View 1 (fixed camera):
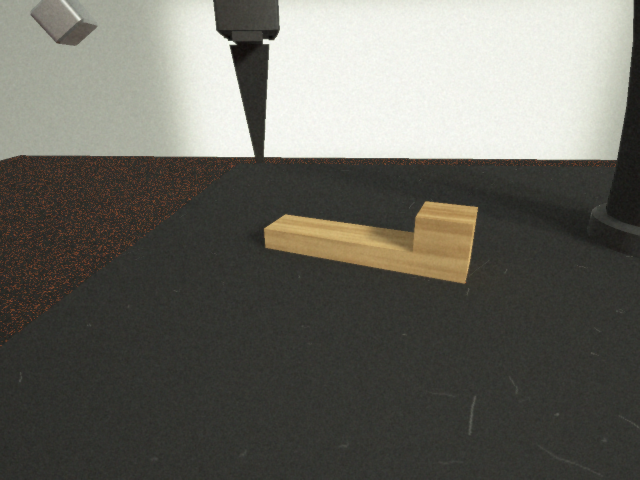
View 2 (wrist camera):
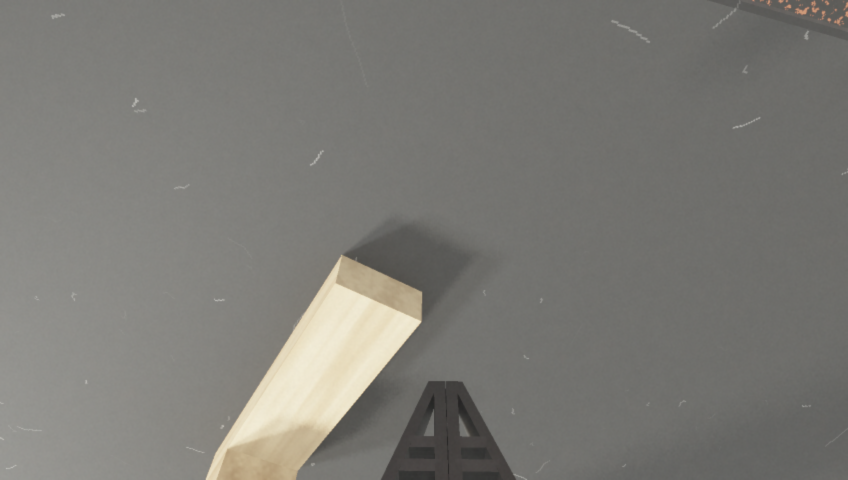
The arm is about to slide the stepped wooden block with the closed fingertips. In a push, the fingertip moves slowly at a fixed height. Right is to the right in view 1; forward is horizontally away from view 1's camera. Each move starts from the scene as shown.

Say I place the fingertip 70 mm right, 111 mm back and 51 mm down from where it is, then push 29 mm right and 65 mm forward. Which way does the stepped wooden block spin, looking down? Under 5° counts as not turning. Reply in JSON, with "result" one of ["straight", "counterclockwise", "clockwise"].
{"result": "clockwise"}

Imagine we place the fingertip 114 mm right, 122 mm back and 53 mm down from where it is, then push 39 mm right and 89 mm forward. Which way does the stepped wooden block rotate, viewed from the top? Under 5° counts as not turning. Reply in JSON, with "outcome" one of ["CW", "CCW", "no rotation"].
{"outcome": "CCW"}

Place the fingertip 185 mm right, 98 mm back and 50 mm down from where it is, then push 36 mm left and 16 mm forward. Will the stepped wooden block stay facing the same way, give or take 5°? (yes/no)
yes

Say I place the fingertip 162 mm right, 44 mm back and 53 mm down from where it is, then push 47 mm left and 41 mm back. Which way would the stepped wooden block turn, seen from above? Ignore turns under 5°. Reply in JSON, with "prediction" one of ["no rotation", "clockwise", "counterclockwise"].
{"prediction": "clockwise"}

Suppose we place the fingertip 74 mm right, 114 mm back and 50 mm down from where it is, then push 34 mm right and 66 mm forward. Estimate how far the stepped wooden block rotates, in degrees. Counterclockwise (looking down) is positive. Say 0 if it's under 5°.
23

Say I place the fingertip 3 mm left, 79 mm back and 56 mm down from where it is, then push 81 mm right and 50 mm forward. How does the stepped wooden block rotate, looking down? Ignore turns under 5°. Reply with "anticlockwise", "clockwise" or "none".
clockwise
